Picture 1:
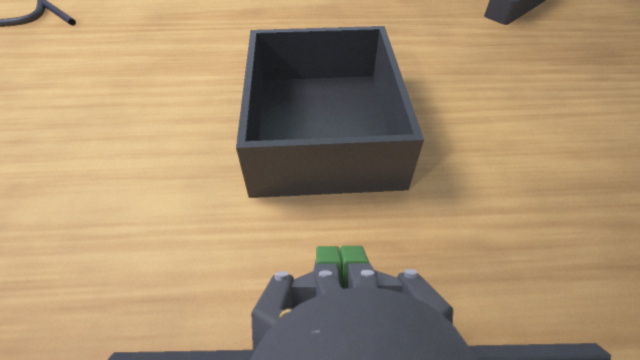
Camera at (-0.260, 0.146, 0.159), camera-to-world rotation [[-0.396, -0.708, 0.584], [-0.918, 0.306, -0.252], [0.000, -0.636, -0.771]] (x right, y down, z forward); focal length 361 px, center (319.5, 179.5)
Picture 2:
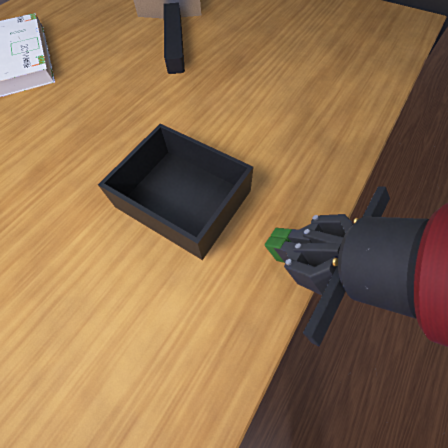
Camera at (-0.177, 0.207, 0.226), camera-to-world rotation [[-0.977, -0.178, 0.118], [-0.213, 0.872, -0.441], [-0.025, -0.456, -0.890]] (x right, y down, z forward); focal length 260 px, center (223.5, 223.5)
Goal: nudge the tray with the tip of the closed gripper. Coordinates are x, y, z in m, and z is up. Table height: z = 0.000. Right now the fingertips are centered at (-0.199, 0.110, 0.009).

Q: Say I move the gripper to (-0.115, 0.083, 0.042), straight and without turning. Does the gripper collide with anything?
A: Yes.

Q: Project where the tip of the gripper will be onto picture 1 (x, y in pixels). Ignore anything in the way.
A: (321, 88)

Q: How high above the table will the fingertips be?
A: 0.042 m
